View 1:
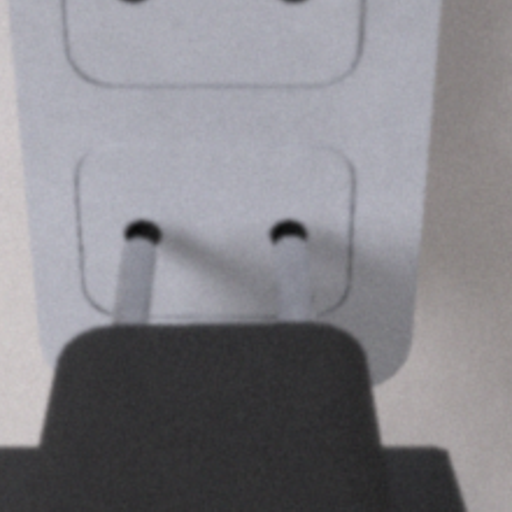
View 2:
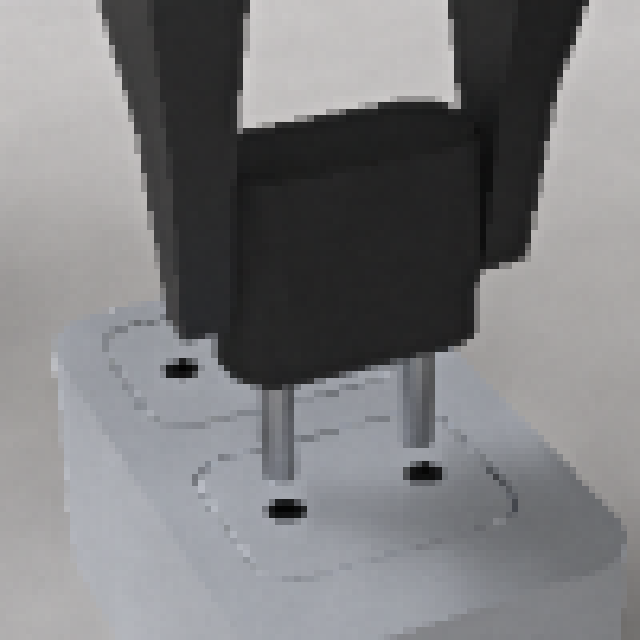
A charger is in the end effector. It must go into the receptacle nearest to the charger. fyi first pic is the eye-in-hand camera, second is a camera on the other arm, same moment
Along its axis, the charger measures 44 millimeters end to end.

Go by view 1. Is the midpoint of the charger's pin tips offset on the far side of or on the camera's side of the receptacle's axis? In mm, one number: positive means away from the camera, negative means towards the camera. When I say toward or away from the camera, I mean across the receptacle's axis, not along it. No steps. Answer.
-1.7
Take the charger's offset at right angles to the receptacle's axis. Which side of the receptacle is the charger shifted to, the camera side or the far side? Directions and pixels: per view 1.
The camera side, 1.7 mm.
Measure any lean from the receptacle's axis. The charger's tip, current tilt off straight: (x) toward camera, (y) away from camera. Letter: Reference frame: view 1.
y
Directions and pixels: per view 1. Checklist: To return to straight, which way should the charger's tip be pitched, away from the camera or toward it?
The tip should be pitched 2° toward the camera.
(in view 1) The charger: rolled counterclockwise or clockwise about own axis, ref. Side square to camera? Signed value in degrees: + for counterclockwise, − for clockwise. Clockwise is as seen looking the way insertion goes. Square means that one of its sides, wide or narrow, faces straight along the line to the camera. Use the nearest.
+1
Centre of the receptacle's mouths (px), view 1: (215, 234)
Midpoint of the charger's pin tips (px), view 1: (215, 248)
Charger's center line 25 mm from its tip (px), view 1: (211, 455)
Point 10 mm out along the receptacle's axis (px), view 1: (213, 302)
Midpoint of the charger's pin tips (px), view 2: (349, 459)
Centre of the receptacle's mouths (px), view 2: (355, 491)
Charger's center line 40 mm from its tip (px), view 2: (343, 171)
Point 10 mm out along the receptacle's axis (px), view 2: (354, 425)
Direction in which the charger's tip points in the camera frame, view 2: [0.01, 0.95, 0.32]
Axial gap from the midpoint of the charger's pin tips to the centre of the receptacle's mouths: 3.9 mm
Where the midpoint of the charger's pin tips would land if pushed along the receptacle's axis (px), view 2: (350, 484)
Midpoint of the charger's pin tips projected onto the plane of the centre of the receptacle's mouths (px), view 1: (215, 224)
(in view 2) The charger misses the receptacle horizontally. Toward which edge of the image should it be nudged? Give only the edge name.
right
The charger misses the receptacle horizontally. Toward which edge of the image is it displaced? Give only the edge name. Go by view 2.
left
